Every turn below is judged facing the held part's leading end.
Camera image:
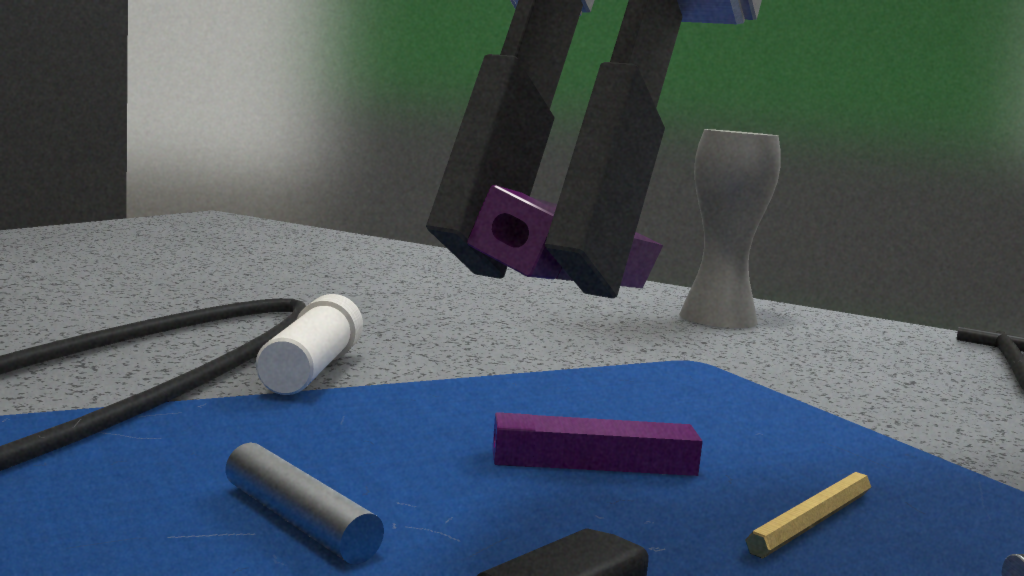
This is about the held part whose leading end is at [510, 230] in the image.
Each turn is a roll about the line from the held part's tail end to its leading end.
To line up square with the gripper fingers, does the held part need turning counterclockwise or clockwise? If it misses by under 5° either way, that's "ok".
Counterclockwise
